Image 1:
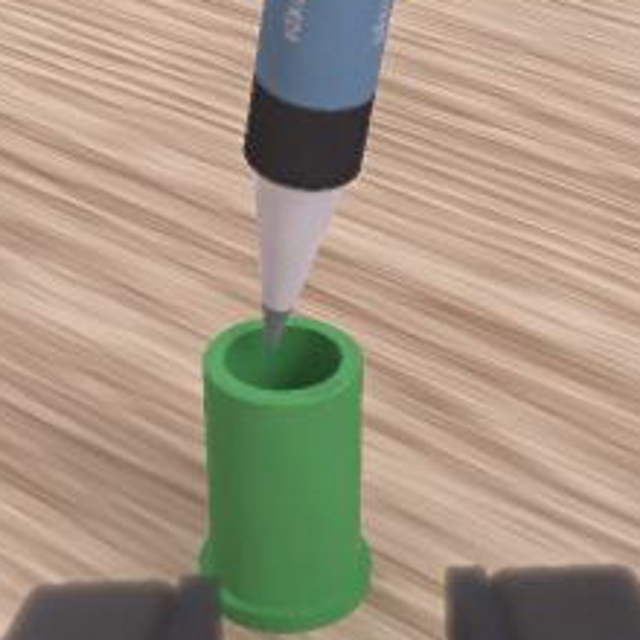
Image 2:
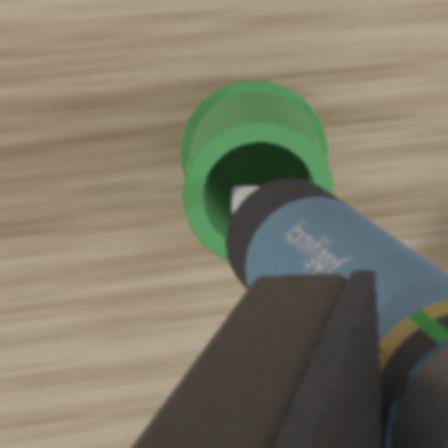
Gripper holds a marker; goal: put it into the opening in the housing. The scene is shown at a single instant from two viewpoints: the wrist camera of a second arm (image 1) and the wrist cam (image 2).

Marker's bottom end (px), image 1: (271, 344)
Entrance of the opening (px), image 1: (283, 357)
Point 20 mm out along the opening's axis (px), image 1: (281, 244)
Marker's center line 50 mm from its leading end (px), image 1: (316, 69)
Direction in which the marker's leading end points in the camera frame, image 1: [-0.17, 0.75, 0.64]
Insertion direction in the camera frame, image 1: [-0.02, 0.83, 0.55]
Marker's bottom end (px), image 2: (237, 191)
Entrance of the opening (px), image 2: (260, 195)
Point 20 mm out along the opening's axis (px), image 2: (263, 224)
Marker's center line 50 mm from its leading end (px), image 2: (315, 264)
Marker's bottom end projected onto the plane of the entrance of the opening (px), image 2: (237, 191)
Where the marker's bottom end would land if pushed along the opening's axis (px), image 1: (271, 346)
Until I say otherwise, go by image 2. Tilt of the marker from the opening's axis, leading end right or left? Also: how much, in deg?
Left, 11°
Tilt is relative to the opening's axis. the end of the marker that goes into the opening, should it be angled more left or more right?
right
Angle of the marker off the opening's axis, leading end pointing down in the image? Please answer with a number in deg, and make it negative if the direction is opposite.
1
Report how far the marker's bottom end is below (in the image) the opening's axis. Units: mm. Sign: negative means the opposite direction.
-1
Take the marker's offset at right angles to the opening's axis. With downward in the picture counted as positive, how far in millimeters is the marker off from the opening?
-1 mm
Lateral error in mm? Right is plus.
-4 mm
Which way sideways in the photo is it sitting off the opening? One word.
left
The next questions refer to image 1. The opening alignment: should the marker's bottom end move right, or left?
Right
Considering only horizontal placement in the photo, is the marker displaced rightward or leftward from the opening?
It's displaced leftward.
